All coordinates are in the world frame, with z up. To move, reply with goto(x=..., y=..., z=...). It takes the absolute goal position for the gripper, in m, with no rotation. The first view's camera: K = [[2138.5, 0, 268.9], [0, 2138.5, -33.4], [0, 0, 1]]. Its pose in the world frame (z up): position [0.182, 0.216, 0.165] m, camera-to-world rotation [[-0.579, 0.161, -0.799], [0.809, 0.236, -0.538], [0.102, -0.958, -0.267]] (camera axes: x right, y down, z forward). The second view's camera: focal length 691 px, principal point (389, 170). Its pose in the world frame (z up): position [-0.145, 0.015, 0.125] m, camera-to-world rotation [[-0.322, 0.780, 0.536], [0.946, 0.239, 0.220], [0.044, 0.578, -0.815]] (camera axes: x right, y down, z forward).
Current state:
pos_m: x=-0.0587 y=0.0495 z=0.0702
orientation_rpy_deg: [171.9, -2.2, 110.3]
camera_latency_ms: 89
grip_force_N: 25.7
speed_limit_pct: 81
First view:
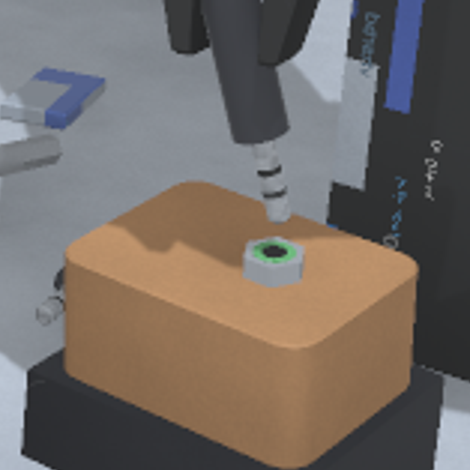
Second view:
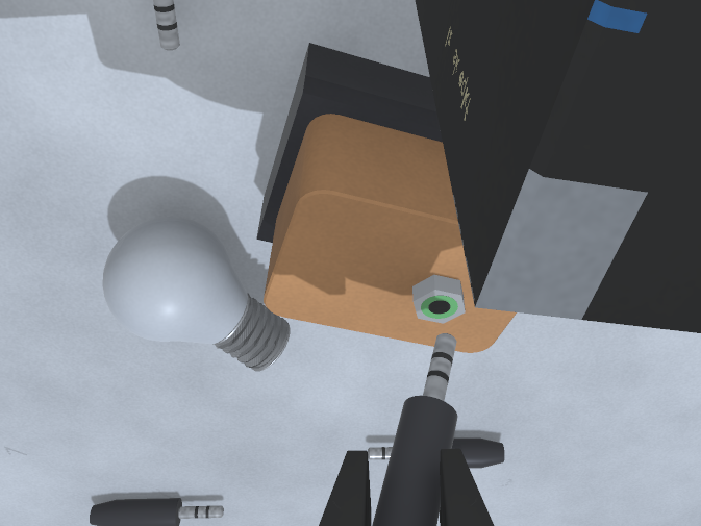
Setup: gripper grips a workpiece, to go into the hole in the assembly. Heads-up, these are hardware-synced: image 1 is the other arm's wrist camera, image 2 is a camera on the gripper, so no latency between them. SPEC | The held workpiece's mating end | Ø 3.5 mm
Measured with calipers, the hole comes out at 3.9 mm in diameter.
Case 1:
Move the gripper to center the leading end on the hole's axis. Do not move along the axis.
goto(x=-0.0591, y=0.0483, z=0.0702)

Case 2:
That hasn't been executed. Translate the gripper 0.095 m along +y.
goto(x=-0.0587, y=0.1445, z=0.0702)
